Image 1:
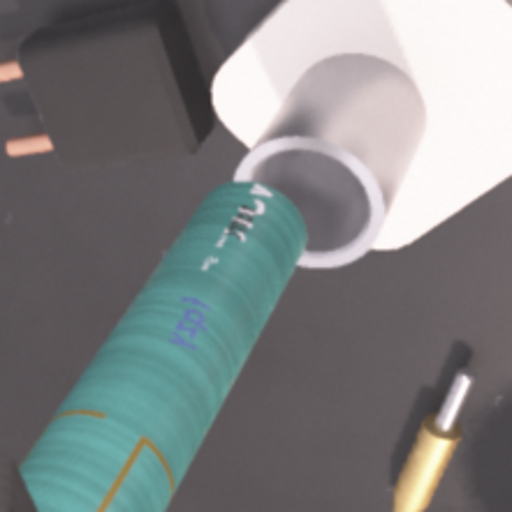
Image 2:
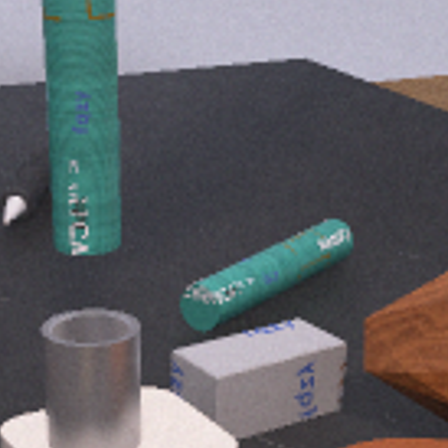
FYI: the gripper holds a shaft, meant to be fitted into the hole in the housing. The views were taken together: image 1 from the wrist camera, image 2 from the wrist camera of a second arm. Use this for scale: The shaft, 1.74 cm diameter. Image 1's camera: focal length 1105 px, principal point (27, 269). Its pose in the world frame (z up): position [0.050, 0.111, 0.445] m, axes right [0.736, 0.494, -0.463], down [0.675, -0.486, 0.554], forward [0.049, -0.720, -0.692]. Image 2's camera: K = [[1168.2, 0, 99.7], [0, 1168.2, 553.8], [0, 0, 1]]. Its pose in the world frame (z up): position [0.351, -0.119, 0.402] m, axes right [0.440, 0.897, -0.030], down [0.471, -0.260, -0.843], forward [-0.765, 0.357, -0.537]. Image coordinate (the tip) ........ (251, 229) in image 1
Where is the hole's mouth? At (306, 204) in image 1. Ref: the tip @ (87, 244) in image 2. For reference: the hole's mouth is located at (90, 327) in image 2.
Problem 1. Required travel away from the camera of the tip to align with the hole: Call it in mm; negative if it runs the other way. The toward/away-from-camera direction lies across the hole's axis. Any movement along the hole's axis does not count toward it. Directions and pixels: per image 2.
-7.5
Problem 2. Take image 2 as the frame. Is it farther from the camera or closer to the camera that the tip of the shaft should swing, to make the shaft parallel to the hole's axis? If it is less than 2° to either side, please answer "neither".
neither
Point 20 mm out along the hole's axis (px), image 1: (269, 269)
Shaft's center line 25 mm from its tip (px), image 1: (193, 323)
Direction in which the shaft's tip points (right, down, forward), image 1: [0.46, -0.55, 0.69]
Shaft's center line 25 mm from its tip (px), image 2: (84, 144)
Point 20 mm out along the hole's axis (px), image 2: (88, 252)
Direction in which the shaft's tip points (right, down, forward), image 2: [0.03, 0.84, 0.54]
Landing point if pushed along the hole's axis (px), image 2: (90, 316)
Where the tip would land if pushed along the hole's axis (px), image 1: (289, 167)
